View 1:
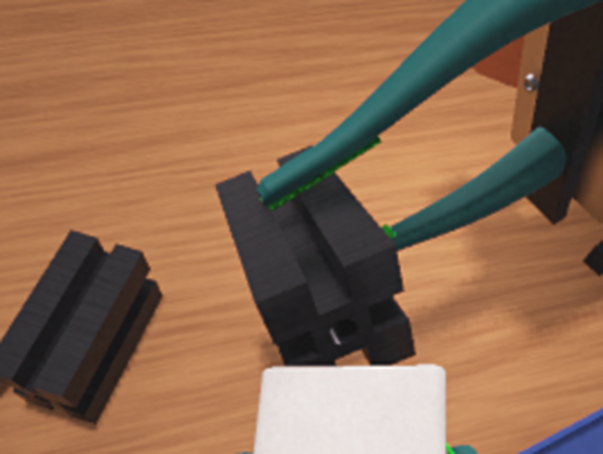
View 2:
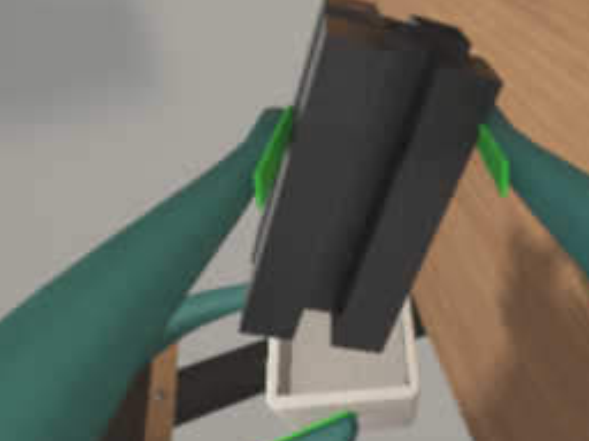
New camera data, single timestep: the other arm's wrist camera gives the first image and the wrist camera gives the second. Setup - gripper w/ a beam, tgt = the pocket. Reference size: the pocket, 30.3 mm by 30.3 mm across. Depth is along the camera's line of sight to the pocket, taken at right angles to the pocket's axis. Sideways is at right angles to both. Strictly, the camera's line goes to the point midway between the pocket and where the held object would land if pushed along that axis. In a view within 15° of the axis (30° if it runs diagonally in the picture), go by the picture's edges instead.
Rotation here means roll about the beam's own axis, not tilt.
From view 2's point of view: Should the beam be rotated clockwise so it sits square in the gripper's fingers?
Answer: yes

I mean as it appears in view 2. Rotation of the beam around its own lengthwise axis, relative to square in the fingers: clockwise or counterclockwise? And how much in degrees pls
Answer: 5° counterclockwise

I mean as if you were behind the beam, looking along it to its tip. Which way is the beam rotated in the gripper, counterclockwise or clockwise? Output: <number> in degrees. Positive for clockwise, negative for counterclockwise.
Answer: -5

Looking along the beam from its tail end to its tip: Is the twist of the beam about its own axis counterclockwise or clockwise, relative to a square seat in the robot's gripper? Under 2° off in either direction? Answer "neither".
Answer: counterclockwise
